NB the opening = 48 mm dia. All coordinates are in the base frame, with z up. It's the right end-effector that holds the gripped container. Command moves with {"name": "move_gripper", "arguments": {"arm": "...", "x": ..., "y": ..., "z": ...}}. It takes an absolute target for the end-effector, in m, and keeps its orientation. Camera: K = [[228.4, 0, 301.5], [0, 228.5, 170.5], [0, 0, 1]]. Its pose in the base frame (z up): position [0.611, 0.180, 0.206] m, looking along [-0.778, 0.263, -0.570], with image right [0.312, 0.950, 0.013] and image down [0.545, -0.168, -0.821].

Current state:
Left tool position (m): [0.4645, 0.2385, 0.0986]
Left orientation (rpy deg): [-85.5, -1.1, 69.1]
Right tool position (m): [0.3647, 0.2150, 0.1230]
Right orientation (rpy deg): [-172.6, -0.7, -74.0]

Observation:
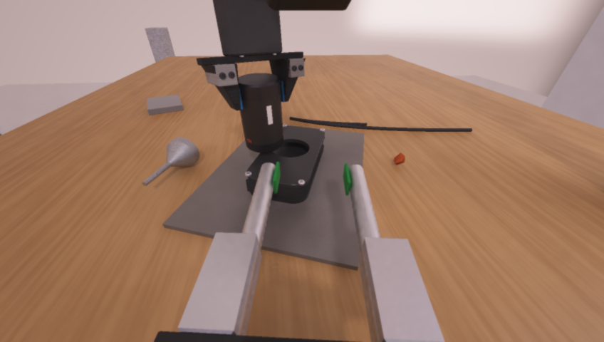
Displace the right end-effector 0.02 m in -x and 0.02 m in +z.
{"name": "move_gripper", "arguments": {"arm": "right", "x": 0.3447, "y": 0.2150, "z": 0.1430}}
